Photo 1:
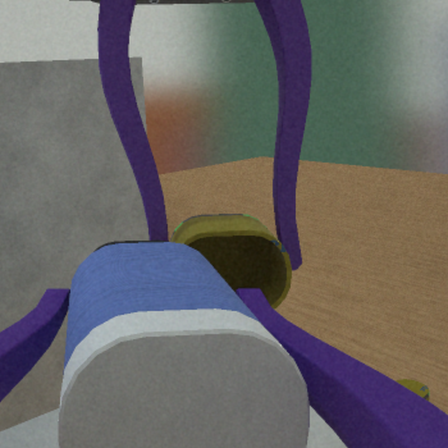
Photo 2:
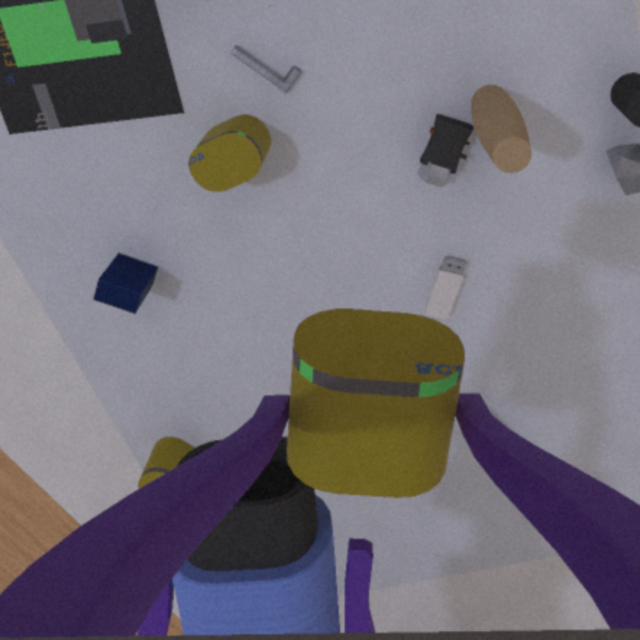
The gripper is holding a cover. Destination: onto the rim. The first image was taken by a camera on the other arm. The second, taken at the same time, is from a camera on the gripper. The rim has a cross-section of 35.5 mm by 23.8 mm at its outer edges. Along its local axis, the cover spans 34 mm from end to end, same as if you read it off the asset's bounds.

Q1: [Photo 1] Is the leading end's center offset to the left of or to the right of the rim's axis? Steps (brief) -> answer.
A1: Leading end at [231, 274], rim at [138, 277]
Gap along the axis ≈ 2.7 mm
Pushed straight on, it lands at [233, 276]
Its miss has a component of 95.2 px right
Scale that way ≈ 2.99 px/mm
Offset = 95.2 / 2.99 = 31.8 mm
=> Right
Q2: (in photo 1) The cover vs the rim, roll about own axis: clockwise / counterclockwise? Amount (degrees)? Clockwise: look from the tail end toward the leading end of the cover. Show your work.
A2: Across its leading end, its midline runs from [170, 275] to [291, 272]
Matched to the rim, that would run from [170, 273] to [291, 274]
So it's rolled about 2° clockwise
=> Clockwise, 2 deg
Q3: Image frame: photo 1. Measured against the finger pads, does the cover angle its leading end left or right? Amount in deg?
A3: Left, 6 deg
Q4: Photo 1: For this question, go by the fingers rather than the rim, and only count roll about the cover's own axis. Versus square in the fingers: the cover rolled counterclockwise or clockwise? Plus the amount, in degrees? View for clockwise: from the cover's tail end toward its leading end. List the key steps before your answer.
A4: Across its leading end, its midline runs from [170, 275] to [291, 272]
Square in the fingers, that would run from [170, 275] to [291, 272]
So it's rolled about 0°
=> 0 deg
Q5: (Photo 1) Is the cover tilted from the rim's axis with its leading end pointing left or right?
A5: Left
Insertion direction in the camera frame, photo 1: [0.12, 0.00, -0.99]
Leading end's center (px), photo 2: [366, 452]
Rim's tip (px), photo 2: [243, 470]
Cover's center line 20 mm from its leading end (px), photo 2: [374, 389]
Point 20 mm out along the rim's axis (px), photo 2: [234, 406]
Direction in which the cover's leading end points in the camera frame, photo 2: [-0.10, 0.92, 0.37]
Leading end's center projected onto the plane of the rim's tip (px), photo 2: [367, 460]
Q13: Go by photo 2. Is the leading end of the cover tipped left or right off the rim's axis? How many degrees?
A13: Left, 7 deg
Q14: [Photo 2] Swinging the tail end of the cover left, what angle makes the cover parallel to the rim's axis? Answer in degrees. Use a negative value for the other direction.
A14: 7
